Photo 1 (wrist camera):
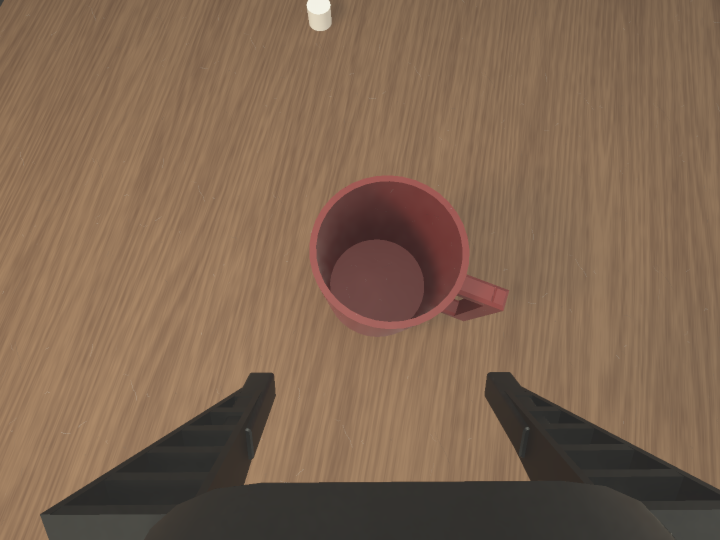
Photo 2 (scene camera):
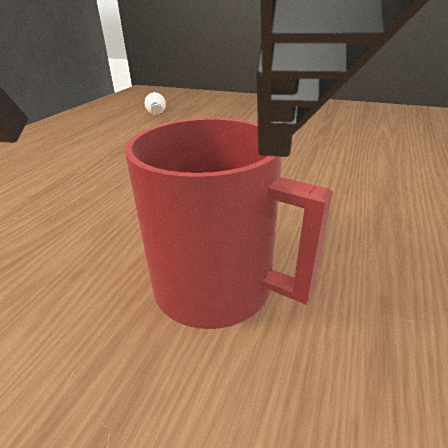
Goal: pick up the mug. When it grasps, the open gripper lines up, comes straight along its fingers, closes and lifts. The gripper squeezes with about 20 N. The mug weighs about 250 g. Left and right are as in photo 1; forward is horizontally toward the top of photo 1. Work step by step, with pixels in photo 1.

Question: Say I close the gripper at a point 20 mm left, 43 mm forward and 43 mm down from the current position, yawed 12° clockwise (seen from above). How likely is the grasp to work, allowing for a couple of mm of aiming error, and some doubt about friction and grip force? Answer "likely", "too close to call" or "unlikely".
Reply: Open fingertips: (264, 278) and (411, 308)
Their height above the table: 83 mm
Way in: a finger hits the mug at (414, 323).
Answer: unlikely
